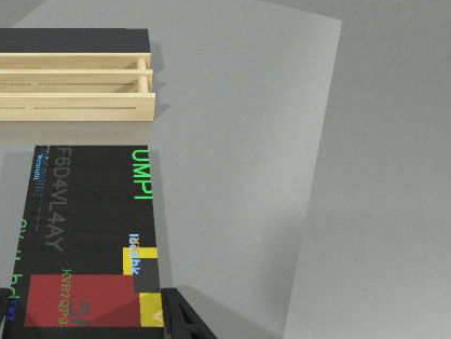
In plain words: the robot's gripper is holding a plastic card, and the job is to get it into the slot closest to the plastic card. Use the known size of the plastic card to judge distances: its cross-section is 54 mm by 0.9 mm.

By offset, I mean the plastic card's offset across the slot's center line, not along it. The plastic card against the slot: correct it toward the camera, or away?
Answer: away
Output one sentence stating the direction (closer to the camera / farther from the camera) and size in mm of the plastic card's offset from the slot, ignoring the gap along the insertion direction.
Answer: The plastic card is 2.2 mm closer to the camera.
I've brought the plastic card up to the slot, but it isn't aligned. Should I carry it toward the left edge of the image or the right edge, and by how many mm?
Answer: The left edge, 4.5 mm
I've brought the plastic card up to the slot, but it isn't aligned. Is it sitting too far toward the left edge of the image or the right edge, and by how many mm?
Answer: The right edge, 4.5 mm
